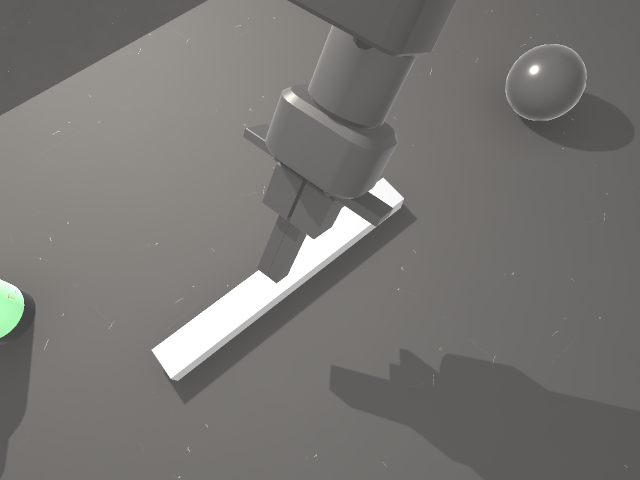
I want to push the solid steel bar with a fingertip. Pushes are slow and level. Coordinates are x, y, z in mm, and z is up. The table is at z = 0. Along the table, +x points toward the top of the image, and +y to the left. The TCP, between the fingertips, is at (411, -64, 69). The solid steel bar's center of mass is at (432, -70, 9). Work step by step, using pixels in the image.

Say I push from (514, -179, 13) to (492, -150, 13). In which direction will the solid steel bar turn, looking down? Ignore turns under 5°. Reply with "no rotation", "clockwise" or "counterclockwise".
Center of mass: (287, 272)
Path: (417, 179) to (384, 202)
The line of the push goes through the center of mass.
That leaves almost no lever to turn it.
Answer: no rotation
